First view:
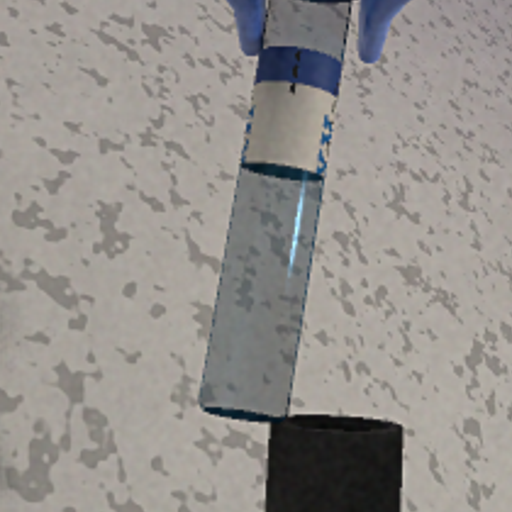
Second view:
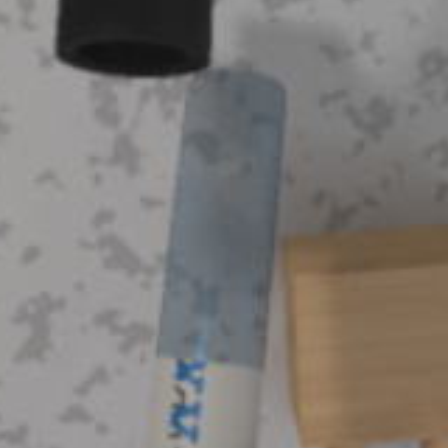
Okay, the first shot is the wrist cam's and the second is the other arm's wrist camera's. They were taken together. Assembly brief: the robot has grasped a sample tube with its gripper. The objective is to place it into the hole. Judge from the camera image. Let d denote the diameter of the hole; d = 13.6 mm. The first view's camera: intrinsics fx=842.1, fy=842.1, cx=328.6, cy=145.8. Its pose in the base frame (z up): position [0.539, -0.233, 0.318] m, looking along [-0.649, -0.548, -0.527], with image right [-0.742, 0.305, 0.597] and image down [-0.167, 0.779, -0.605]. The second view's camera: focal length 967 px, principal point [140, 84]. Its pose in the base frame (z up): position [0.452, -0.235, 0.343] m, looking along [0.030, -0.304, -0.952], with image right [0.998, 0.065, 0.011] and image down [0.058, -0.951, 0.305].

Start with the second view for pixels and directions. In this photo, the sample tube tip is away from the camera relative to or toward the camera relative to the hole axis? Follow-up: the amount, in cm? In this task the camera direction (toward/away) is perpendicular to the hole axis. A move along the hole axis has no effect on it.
away, 0.56 cm
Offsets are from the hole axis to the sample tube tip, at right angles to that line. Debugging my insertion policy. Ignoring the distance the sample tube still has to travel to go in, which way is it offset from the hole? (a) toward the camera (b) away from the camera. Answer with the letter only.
b
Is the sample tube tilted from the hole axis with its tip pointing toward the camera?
no
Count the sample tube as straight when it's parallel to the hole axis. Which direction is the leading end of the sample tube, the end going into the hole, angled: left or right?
right
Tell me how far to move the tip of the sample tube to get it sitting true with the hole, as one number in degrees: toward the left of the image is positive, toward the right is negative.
4.2°
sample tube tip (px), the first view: [242, 415]
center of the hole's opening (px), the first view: [336, 423]
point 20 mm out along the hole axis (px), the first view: [343, 280]
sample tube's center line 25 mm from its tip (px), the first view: [272, 232]
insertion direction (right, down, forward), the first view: [-0.05, 0.98, -0.19]
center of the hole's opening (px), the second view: [132, 59]
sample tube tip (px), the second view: [237, 83]
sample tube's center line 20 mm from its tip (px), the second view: [221, 243]
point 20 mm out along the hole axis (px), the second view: [123, 227]
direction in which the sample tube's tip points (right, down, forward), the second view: [0.13, -0.95, 0.30]
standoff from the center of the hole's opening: 0.11 cm
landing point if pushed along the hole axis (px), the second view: [237, 74]
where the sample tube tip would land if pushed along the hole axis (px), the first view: [241, 423]
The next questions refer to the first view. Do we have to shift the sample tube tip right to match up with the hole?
yes
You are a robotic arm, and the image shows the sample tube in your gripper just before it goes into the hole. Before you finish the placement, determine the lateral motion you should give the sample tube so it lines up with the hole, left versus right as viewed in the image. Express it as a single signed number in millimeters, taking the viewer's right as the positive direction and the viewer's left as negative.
+13.1 mm
